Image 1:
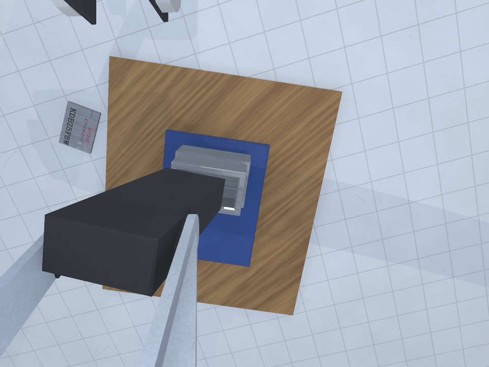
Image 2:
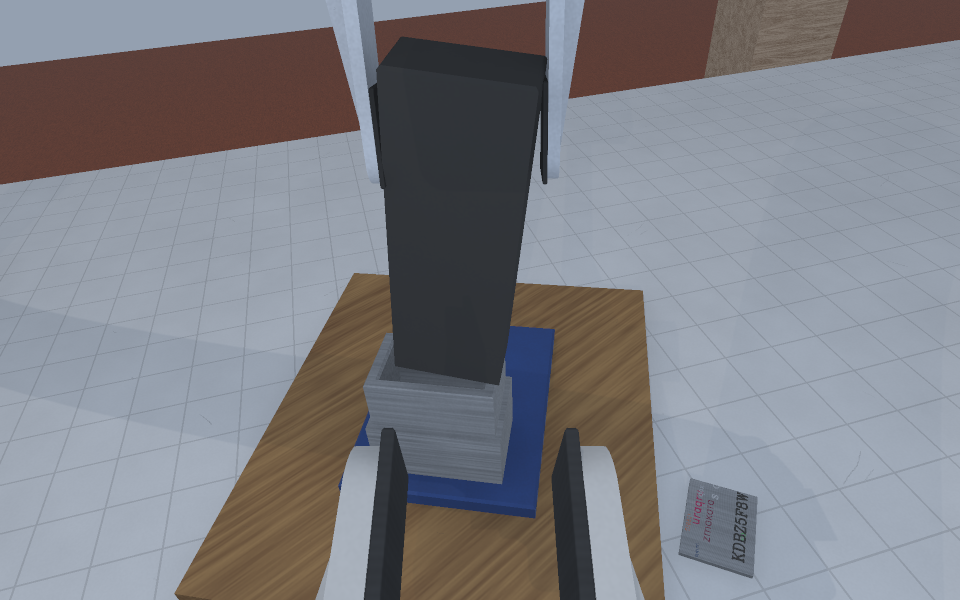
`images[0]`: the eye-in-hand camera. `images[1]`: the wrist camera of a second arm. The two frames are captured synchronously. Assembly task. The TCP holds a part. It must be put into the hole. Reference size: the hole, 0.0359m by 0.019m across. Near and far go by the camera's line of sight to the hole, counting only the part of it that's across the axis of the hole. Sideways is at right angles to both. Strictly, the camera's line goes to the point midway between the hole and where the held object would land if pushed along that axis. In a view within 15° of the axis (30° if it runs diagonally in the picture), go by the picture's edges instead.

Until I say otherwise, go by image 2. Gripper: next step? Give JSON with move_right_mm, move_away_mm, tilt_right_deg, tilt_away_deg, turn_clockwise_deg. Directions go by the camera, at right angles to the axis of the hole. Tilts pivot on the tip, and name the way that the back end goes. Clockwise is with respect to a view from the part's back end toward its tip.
{"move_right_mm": -5.9, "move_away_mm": 3.6, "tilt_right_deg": -5, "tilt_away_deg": 7, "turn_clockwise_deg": -1}
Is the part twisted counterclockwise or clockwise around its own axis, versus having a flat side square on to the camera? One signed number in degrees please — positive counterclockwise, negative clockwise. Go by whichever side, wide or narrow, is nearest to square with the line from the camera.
-11
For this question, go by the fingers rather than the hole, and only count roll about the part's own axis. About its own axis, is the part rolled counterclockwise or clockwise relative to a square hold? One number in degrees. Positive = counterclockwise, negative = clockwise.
-9
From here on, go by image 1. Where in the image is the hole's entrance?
[206, 189]
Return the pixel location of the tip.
[194, 188]
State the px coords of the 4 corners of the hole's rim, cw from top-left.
[177, 170], [238, 178], [233, 208], [175, 200]
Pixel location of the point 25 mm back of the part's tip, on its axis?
[180, 197]
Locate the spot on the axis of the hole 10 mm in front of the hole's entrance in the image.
[203, 195]
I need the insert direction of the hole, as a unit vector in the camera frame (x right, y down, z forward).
[0.02, -0.28, 0.96]
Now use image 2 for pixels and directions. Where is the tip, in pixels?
[452, 356]
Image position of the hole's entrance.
[435, 362]
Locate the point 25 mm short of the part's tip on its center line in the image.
[454, 304]
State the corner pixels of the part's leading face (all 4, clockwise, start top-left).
[411, 330], [504, 347], [497, 384], [397, 366]
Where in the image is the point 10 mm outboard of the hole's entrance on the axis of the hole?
[433, 341]
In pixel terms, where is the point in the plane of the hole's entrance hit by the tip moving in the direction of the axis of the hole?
[453, 367]
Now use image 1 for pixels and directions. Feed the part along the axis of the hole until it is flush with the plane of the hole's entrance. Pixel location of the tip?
[195, 185]
